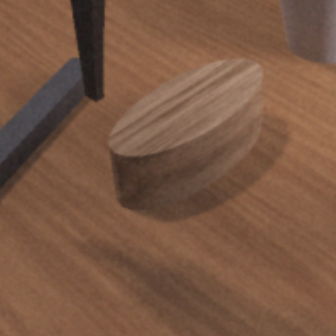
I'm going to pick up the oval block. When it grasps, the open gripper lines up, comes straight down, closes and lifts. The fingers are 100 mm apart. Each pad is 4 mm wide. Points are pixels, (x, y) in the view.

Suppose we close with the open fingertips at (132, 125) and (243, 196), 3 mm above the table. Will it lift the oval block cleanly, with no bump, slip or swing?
Yes.
